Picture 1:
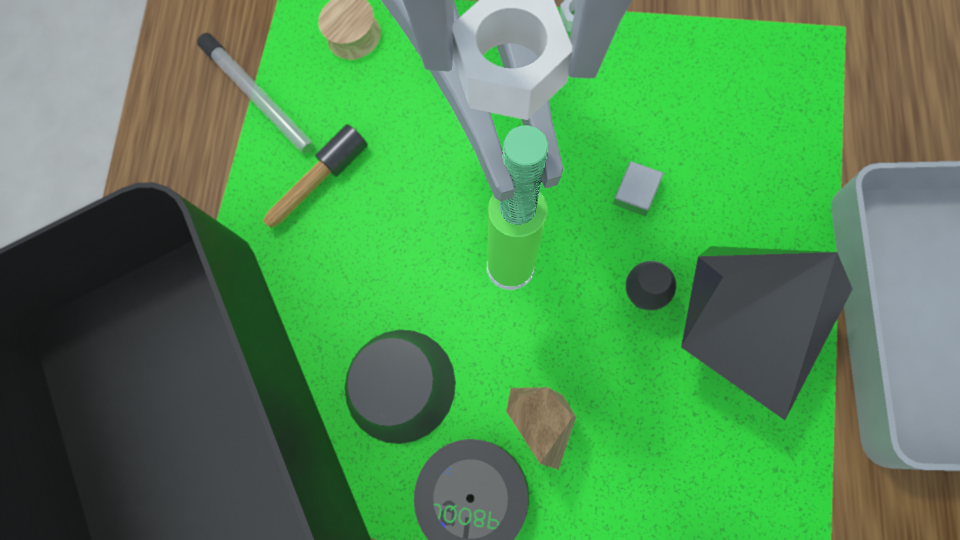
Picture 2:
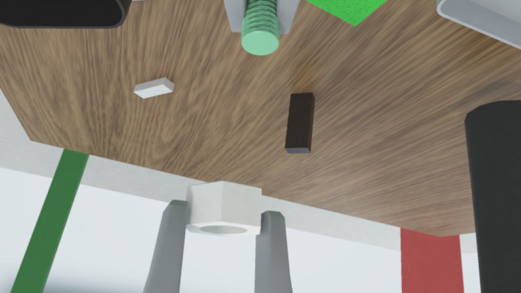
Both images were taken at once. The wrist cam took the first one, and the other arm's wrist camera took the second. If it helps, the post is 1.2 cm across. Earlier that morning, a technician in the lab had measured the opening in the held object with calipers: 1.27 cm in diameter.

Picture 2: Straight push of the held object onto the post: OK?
No. Move the held object 7.8 mm to the right and 6.3 mm toward the viewer. Then guide it straight on.

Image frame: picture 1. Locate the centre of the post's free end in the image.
(526, 144)

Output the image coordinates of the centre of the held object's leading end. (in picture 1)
(509, 71)

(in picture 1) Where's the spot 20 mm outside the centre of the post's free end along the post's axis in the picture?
(531, 103)

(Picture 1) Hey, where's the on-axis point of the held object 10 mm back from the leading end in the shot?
(511, 38)

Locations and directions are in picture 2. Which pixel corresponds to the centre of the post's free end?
(260, 44)

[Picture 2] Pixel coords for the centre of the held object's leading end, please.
(225, 192)

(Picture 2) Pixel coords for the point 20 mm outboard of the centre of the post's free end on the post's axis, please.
(258, 101)

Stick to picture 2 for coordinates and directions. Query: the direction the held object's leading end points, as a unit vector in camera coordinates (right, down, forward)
[0.02, -0.92, 0.39]

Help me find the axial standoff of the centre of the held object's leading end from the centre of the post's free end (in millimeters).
45.2 mm

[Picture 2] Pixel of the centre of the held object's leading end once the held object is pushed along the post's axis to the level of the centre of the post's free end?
(234, 55)

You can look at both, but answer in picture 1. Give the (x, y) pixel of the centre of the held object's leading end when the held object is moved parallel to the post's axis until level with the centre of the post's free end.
(503, 173)

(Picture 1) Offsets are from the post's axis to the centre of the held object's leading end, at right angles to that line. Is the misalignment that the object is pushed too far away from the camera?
No

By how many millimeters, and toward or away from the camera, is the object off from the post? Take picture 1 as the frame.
8.7 mm toward the camera.
